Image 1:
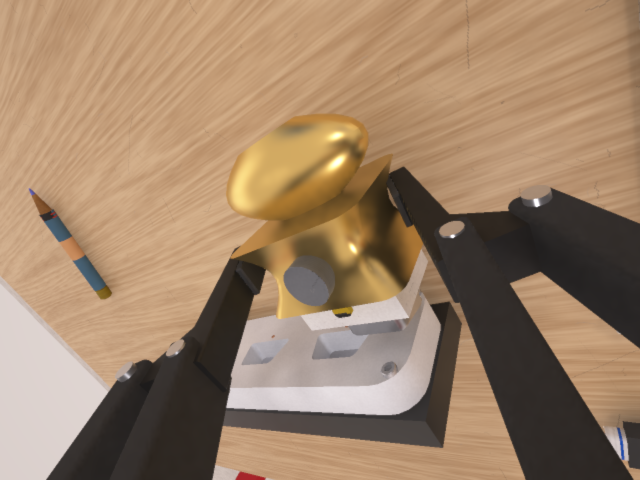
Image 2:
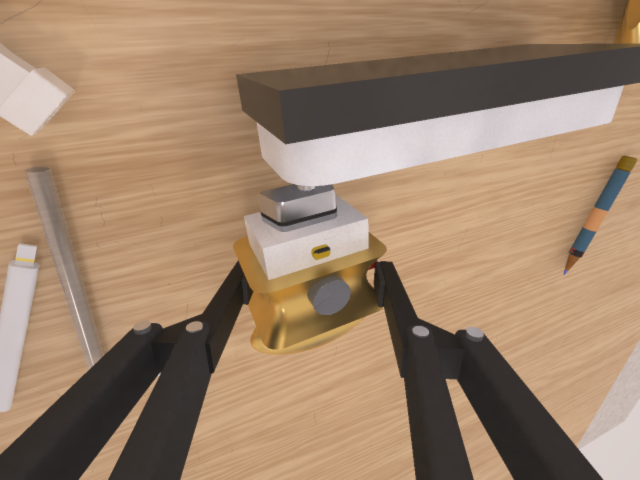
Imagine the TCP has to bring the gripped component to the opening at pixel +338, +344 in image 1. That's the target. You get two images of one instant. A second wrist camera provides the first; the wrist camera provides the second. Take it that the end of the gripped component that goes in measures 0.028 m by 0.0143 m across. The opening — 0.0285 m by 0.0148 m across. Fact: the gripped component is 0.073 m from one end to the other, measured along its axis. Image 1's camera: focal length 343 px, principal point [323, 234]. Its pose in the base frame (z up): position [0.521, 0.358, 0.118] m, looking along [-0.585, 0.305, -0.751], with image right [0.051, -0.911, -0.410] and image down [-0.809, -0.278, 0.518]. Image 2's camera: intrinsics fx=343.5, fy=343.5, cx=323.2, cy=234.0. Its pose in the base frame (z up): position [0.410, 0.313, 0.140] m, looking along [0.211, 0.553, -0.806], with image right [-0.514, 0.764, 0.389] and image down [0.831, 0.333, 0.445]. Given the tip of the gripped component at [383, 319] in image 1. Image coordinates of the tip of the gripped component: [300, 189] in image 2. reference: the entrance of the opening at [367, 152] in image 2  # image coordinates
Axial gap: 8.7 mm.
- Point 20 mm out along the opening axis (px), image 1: [312, 306]
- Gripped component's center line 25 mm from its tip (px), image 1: [347, 264]
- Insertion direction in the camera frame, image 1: [0.52, 0.81, 0.28]
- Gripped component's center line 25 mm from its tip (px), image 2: [307, 250]
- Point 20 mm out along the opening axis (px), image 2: [367, 203]
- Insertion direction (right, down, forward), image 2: [-0.06, -0.86, -0.51]
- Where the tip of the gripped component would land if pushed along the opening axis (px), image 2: [298, 166]
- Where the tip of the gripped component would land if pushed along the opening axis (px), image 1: [395, 337]

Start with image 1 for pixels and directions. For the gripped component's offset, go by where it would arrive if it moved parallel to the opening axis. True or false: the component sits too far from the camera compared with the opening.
False

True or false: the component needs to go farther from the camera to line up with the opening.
True

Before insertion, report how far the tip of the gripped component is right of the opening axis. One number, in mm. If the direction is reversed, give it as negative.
19.5

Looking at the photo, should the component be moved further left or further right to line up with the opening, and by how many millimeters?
Further left, 19.5 mm

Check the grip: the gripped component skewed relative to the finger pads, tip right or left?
Right

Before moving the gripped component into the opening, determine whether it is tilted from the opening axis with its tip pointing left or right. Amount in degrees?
Right, 1°
